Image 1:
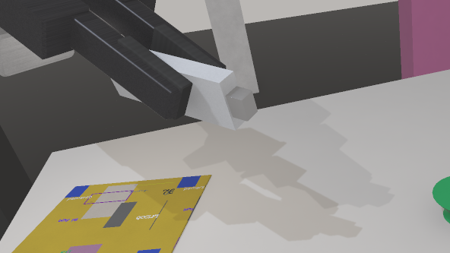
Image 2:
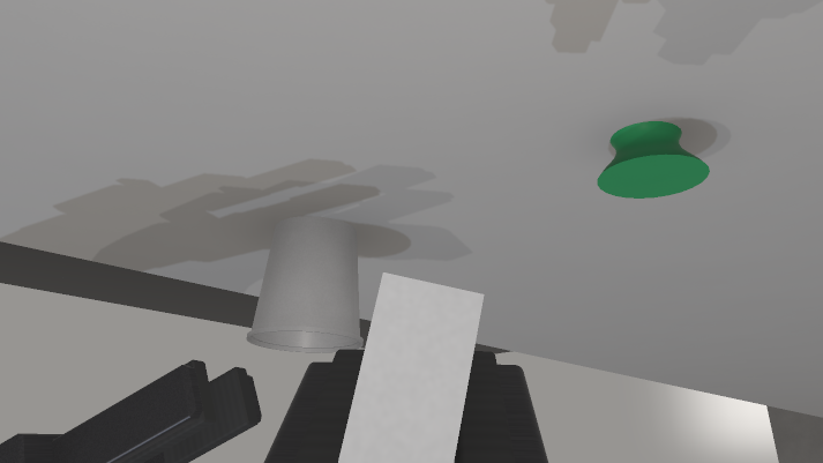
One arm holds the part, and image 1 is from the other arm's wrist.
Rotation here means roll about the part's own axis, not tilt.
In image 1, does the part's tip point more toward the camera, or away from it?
toward

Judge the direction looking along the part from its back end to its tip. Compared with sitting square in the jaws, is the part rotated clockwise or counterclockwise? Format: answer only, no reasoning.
clockwise

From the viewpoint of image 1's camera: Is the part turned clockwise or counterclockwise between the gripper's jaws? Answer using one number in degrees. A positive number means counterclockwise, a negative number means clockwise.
12
